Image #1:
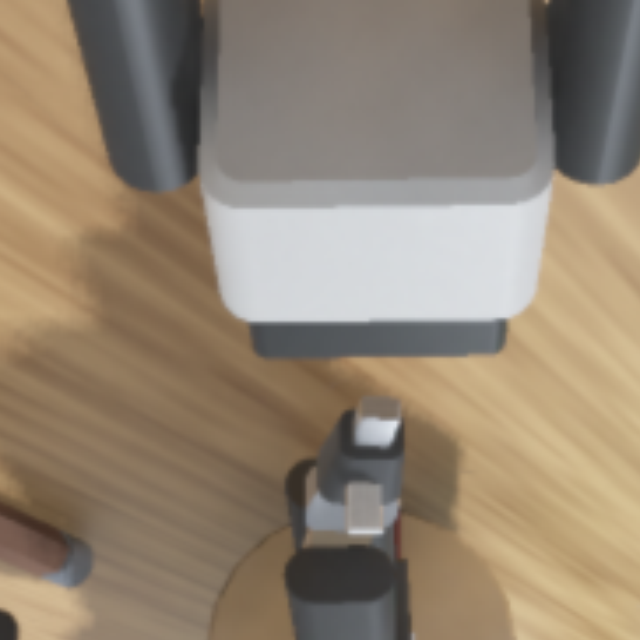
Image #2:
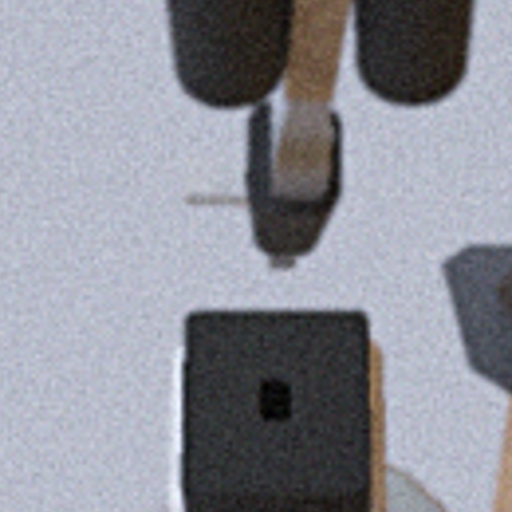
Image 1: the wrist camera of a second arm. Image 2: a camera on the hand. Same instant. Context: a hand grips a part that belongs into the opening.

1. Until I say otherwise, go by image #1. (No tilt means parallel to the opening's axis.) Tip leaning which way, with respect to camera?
Toward the camera.

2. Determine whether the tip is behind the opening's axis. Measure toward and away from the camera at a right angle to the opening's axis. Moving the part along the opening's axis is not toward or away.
yes

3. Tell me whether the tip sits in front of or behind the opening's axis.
behind
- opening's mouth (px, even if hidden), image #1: [377, 255]
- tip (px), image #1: [380, 408]
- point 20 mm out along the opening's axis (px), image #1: [379, 377]
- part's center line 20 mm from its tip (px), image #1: [356, 481]
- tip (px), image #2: [281, 249]
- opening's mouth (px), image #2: [275, 399]
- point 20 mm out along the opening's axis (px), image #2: [269, 299]
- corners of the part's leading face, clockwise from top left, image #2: [266, 226], [296, 227], [296, 271], [266, 270]
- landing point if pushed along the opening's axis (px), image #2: [288, 398]
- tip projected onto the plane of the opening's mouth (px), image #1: [378, 241]
